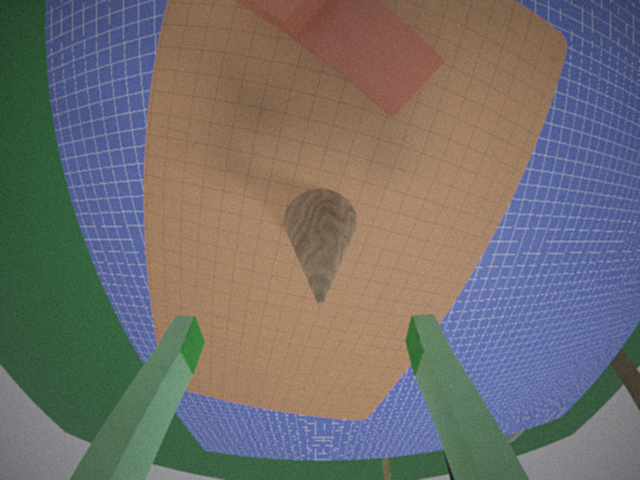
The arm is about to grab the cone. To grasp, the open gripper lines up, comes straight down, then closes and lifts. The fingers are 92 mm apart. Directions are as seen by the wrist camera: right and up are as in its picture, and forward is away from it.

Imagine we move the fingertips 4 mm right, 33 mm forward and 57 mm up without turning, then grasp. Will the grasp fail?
Yes.
